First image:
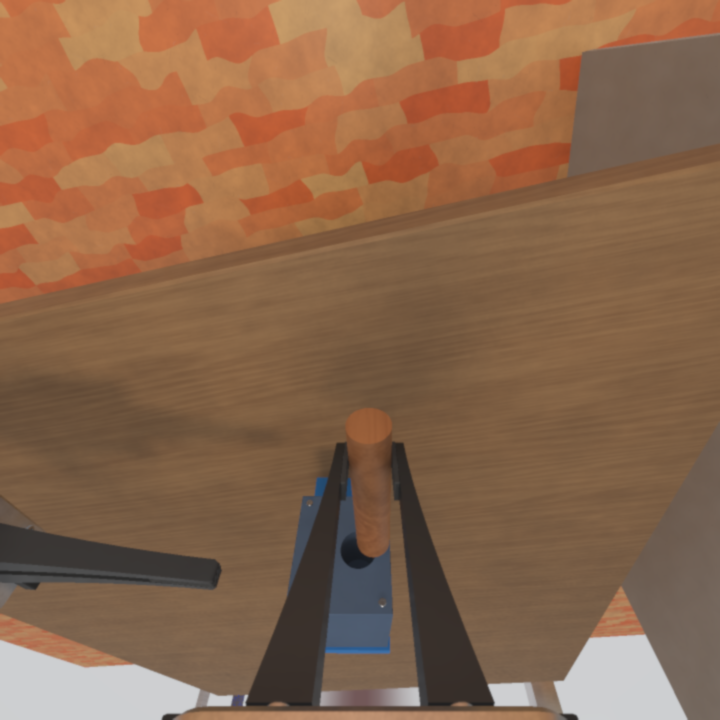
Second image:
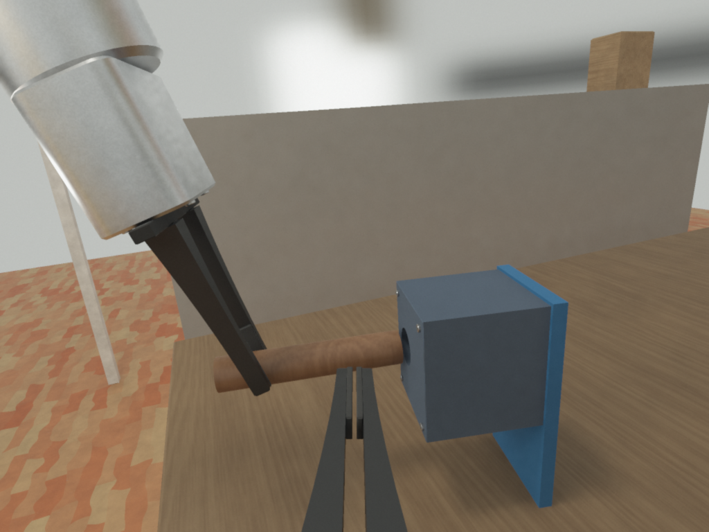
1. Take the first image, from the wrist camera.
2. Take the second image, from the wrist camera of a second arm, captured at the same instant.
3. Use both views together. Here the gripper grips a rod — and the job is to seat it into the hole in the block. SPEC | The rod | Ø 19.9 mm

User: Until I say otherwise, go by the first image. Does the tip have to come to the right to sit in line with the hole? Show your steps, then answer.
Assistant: Tip at (373, 539), hole at (358, 549)
Gap along the axis ≈ 2.4 mm
Pushed straight in, it lands at (373, 541)
Its miss has a component of 14.6 px to the right
Scale that way ≈ 1.65 px/mm
Offset = 14.6 / 1.65 = 8.8 mm
Answer: no
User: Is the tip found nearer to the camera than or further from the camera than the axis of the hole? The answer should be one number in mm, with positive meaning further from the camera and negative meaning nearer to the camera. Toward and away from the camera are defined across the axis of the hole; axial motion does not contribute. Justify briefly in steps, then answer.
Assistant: The first image: tip at (373, 539), hole at (358, 549)
The second image: tip at (398, 346), hole at (405, 346)
Let g be the gap along the axis, d the offset away from the first image's camera, and s the offset to the right in the first image
s ≈ 8.9 mm
In the first image it looks 4.8 mm out along the axis: 0.39 g + 0.92 d - 0.04 s = 4.8
In the second image it looks 4.2 mm out along the axis: 0.98 g + 0.09 d + 0.16 s = 4.2
Solving: g = 2.4 mm, d = 4.6 mm
Answer: 4.6
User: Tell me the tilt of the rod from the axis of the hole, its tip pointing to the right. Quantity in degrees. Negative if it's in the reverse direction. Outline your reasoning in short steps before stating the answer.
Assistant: Tip at (373, 539)
50 mm back along its center line: (371, 495)
If it were straight, that would be at (375, 495)
The difference has a component of 4.0 px to the left
At about 1.93 px/mm, that's 4.0 / 1.93 = 2.1 mm
Its rear end leans asin(2.1 / 50) = 2° that way, so its tip points to the right
Answer: 2
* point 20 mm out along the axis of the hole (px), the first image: (358, 533)
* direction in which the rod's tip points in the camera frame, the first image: [0.02, 0.78, 0.62]
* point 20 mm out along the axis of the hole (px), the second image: (371, 351)
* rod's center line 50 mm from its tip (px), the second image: (314, 359)
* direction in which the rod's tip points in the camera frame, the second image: [0.98, -0.13, 0.13]
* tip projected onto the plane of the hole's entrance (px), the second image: (402, 346)
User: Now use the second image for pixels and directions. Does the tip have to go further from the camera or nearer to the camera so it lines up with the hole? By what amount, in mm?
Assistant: nearer, 10.0 mm
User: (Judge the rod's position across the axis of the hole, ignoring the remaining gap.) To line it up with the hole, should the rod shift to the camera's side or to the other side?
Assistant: the camera's side
